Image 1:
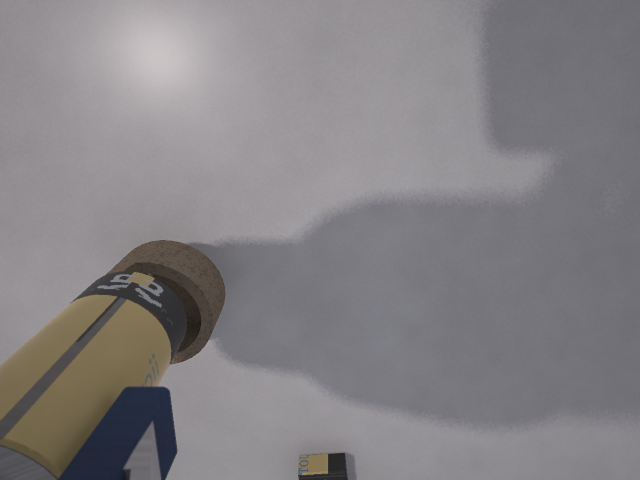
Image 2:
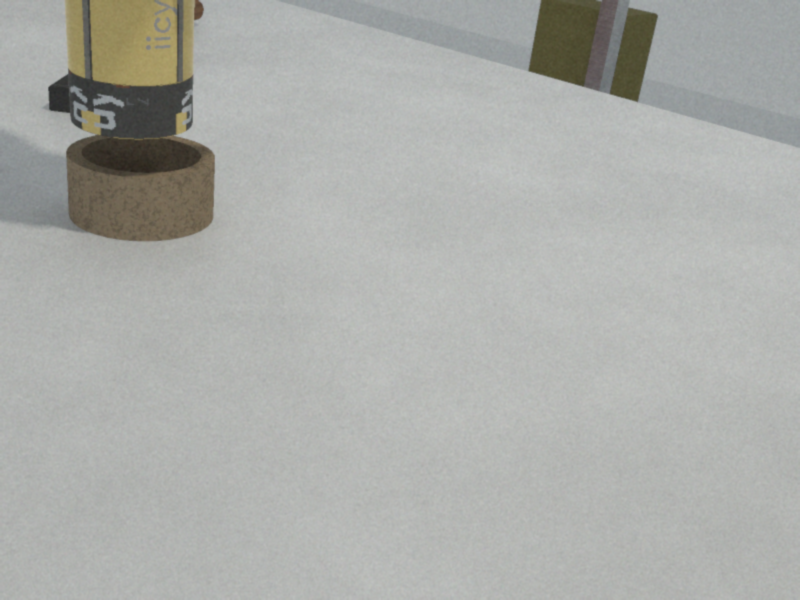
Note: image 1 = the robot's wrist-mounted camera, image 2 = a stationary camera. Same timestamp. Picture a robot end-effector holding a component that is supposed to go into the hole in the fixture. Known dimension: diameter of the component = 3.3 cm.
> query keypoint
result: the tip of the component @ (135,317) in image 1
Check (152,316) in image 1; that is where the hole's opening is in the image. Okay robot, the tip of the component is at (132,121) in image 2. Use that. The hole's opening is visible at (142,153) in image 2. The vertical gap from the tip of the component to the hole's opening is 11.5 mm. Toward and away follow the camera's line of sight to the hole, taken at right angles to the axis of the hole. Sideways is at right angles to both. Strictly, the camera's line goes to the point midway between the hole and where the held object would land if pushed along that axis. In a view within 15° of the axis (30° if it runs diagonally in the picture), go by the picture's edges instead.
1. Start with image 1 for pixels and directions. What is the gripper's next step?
Shift the component 4.4 mm right and 5.6 mm farther from the camera. Then guide it straight in.
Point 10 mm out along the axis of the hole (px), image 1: (140,333)
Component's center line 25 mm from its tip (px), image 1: (93,369)
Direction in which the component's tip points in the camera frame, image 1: [0.00, -0.36, 0.93]
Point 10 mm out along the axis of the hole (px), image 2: (142,120)
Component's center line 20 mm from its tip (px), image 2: (131,49)
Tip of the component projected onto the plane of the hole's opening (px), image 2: (133,160)
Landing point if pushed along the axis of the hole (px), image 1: (149,298)
